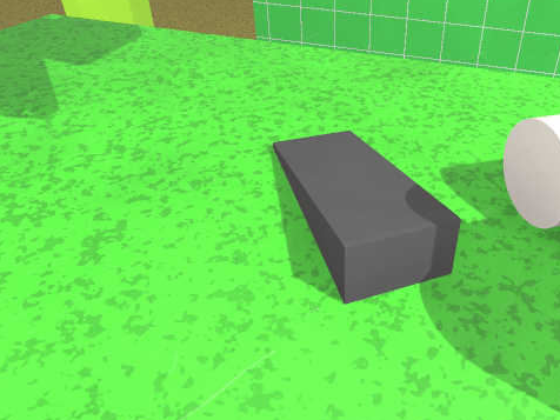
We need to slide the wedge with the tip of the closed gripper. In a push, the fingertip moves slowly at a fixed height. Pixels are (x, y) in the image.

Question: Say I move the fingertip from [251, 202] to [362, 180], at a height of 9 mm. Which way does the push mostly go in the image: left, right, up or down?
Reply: right

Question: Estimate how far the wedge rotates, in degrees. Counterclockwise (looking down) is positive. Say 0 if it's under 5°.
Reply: -32
